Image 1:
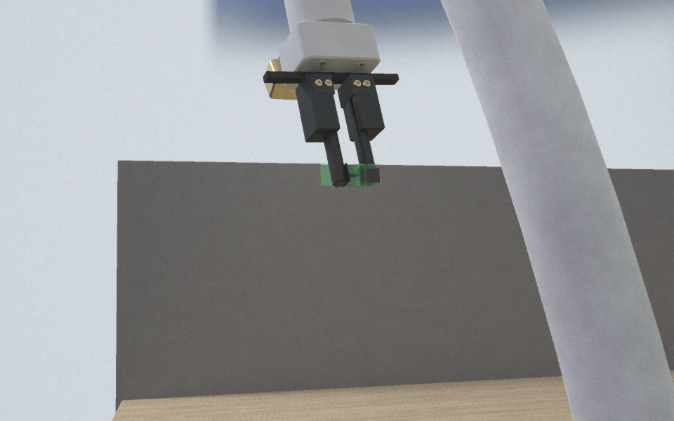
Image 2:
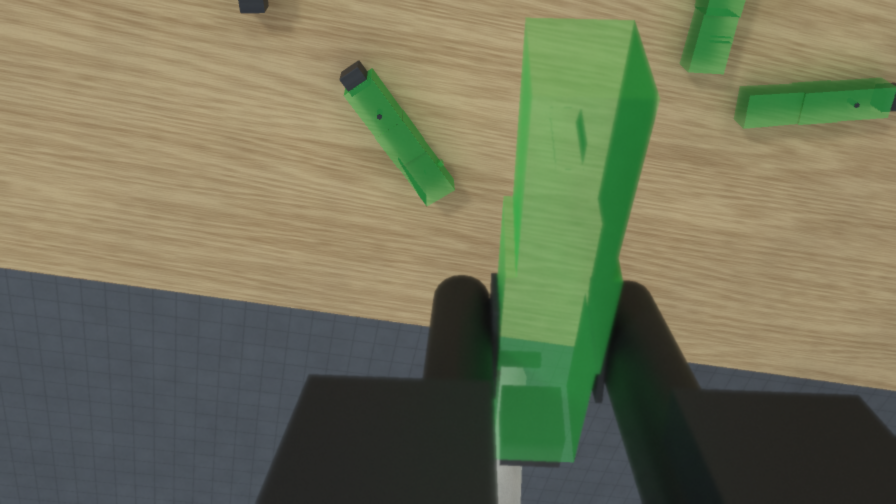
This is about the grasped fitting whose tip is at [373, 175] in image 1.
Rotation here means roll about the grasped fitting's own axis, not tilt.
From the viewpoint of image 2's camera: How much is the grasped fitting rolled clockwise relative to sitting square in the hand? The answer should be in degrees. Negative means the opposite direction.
0.0
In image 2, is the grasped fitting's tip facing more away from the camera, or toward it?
away
